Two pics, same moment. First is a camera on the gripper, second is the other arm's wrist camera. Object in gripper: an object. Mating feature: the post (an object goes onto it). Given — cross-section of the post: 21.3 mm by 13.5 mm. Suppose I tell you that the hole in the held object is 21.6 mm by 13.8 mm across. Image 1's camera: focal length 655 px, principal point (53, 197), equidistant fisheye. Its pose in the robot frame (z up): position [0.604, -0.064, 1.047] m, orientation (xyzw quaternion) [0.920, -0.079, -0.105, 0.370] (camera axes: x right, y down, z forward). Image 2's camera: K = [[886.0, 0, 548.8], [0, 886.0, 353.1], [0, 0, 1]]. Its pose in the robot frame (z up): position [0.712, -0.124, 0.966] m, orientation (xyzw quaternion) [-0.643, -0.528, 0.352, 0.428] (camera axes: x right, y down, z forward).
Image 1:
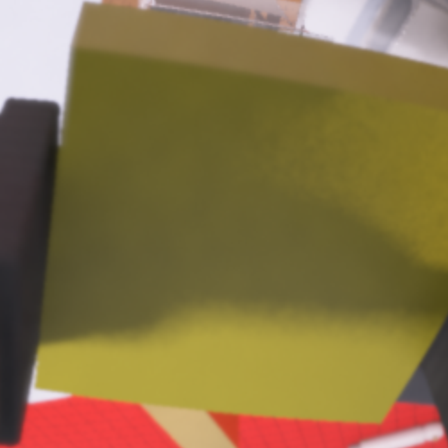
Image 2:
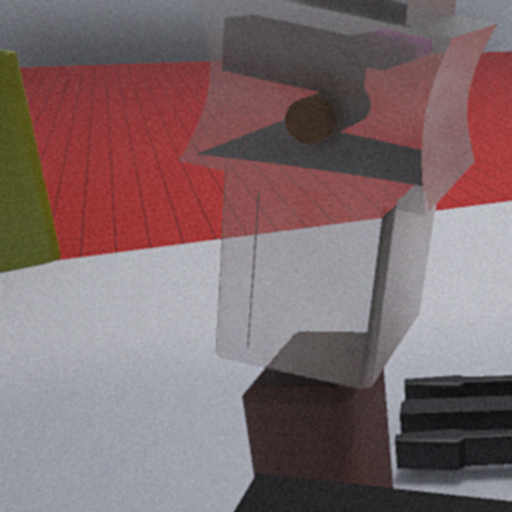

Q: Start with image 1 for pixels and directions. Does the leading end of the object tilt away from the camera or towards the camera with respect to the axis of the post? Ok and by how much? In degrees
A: Away, 11°
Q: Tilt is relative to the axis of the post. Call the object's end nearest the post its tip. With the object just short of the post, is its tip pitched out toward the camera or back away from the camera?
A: Back away from the camera
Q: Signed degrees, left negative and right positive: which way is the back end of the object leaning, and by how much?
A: +3°
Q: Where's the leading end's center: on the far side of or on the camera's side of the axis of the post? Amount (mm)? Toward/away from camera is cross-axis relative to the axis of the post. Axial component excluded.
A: Camera's side, 1.8 mm
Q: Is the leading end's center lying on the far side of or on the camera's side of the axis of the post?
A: Camera's side
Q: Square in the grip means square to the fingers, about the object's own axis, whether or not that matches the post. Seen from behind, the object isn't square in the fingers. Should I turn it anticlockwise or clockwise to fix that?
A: anticlockwise
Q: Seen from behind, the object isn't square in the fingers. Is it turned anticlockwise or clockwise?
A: clockwise
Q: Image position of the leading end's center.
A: (202, 20)
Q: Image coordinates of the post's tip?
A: (201, 20)
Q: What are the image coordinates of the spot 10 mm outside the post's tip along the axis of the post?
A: (203, 44)
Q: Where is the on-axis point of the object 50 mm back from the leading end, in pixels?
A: (233, 129)
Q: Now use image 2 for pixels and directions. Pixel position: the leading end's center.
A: (327, 332)
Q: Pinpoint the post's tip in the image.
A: (315, 357)
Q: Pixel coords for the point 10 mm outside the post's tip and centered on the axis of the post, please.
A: (307, 282)
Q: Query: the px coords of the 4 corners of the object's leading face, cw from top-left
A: (210, 357), (293, 284), (421, 312), (368, 392)
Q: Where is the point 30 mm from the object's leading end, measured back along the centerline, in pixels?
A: (353, 92)
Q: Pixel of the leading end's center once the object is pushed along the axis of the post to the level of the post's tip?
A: (329, 357)
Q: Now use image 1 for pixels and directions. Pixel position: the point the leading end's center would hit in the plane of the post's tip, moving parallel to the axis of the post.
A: (202, 13)
